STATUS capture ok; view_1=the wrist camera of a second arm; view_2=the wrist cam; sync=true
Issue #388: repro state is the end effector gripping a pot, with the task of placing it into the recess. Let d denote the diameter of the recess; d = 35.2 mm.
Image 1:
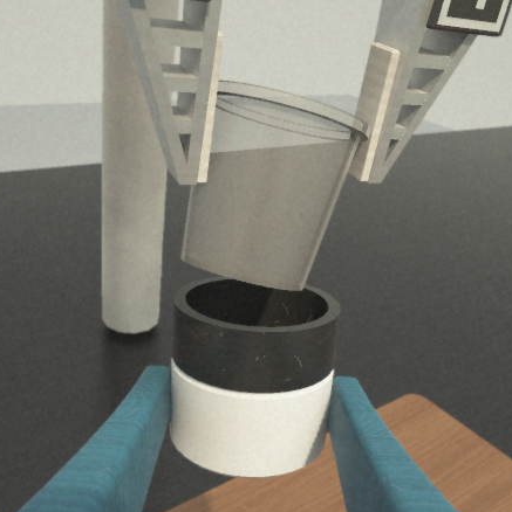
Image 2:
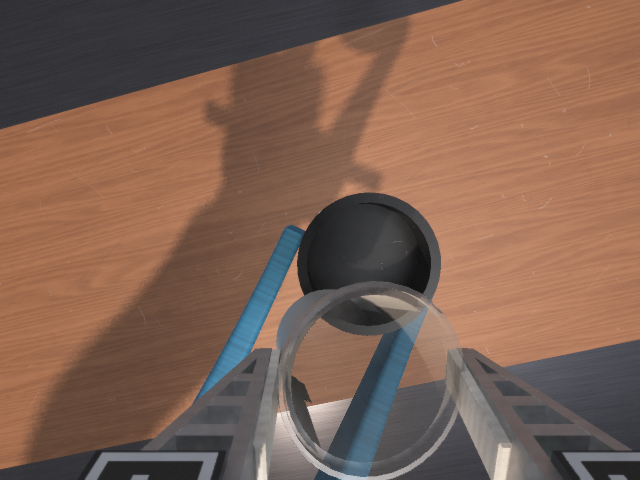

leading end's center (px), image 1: [242, 272]
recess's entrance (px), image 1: [257, 300]
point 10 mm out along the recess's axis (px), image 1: [259, 261]
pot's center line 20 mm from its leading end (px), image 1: [266, 177]
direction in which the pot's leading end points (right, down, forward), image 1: [-0.25, 0.96, 0.12]
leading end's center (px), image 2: [326, 340]
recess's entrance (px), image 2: [369, 264]
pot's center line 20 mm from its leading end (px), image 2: [351, 360]
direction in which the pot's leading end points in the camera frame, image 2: [-0.25, 0.02, 0.97]
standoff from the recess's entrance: 13 mm
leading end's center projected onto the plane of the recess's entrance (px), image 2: [325, 326]
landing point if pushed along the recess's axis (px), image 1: [238, 331]

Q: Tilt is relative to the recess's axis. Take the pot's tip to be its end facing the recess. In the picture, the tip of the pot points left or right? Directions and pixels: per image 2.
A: left

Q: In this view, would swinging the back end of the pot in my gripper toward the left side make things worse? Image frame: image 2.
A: No

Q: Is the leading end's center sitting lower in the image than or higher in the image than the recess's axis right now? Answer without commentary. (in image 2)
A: lower

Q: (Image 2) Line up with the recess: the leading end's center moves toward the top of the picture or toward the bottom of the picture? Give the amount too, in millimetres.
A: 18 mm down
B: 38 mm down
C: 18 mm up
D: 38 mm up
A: C

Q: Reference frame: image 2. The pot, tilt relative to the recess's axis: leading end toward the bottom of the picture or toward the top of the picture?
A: down
